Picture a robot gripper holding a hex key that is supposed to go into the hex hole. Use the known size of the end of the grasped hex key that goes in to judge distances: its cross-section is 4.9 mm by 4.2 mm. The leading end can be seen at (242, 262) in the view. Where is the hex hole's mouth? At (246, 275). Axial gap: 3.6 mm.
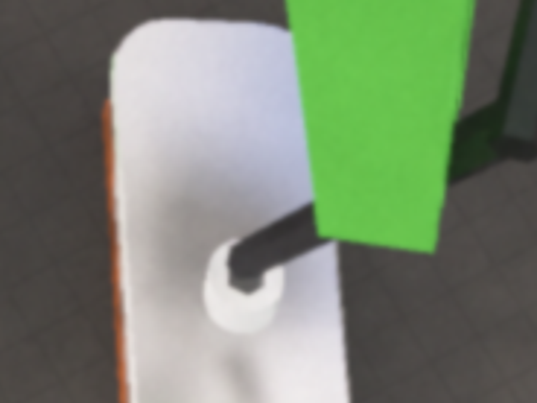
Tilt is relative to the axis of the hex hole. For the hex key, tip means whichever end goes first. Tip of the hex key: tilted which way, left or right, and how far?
19° to the left

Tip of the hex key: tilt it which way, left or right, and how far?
19° to the right

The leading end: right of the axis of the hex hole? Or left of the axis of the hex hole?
Left

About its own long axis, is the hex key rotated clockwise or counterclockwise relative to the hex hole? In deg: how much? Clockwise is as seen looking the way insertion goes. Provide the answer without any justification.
15 degrees clockwise

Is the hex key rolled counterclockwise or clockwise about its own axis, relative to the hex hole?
Clockwise

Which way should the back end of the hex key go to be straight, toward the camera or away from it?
Away from the camera, by 10°.

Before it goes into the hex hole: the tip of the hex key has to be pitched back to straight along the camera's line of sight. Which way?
Toward the lens

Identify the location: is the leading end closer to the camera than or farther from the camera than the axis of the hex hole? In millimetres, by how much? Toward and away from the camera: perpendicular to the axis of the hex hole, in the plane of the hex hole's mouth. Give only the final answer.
0 mm

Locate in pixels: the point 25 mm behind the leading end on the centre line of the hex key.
(330, 217)

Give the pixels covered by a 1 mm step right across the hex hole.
8.0

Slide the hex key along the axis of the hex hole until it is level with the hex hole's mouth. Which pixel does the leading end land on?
(239, 275)
